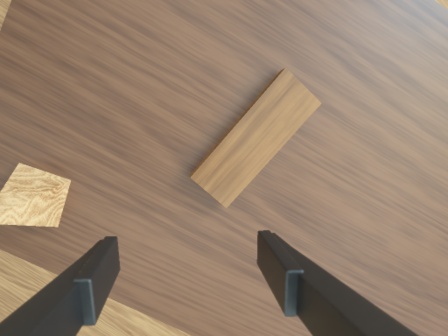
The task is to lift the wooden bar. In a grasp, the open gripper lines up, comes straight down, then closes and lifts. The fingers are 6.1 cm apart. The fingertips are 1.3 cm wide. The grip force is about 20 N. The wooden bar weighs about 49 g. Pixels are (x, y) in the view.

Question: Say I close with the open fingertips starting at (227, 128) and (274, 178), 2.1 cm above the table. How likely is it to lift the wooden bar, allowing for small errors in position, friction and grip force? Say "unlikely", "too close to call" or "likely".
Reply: unlikely
